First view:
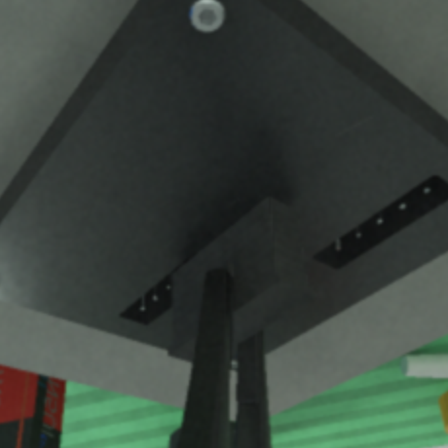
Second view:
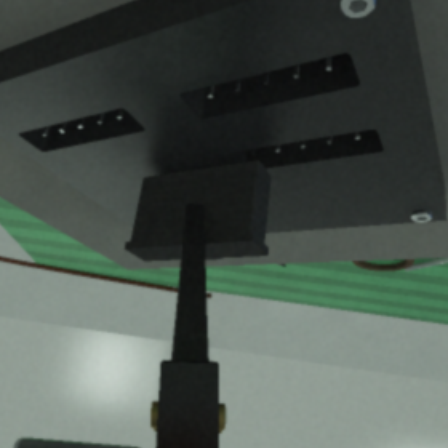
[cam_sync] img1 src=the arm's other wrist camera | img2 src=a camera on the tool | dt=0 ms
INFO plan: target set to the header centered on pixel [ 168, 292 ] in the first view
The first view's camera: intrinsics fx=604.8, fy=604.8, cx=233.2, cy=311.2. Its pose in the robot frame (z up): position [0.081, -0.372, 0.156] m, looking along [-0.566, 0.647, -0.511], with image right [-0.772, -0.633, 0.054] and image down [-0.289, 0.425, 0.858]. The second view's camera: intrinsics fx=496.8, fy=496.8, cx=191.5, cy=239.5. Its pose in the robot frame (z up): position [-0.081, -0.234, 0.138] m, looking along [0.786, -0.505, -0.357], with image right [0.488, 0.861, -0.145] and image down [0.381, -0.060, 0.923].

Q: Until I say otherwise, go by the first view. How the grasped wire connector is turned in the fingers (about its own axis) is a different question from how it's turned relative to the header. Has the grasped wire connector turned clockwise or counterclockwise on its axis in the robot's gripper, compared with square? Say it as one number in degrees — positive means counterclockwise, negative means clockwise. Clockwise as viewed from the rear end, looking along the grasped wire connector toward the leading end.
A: 29.2
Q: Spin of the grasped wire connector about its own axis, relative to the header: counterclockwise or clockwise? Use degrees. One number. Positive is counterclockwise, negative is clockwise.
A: -0.3
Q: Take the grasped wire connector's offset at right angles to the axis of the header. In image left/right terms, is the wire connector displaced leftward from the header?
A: No
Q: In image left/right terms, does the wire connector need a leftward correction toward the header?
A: Yes
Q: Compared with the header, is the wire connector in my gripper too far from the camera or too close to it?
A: It's too close to the camera.
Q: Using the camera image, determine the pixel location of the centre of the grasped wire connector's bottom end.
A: (231, 245)
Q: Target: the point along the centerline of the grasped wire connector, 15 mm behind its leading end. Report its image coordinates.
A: (235, 304)
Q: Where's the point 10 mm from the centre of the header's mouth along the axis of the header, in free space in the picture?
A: (168, 328)
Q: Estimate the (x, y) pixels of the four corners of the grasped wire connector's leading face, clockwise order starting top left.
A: (170, 274), (268, 194), (300, 211), (200, 286)
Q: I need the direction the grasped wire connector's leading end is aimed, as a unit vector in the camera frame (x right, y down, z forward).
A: [-0.05, -0.86, 0.51]
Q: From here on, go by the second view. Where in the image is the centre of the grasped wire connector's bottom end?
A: (204, 176)
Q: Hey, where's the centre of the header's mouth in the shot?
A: (302, 152)
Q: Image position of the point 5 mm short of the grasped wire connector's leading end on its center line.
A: (202, 194)
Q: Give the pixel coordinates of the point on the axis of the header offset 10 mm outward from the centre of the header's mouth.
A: (299, 191)
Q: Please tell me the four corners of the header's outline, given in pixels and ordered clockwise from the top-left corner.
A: (227, 153), (376, 128), (384, 151), (242, 171)
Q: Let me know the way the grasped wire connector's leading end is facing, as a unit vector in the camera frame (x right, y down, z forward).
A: [0.15, -0.92, 0.36]
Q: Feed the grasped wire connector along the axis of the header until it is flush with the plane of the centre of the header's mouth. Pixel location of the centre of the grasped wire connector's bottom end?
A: (205, 170)
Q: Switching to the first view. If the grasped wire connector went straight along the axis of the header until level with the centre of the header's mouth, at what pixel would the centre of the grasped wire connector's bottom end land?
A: (230, 237)
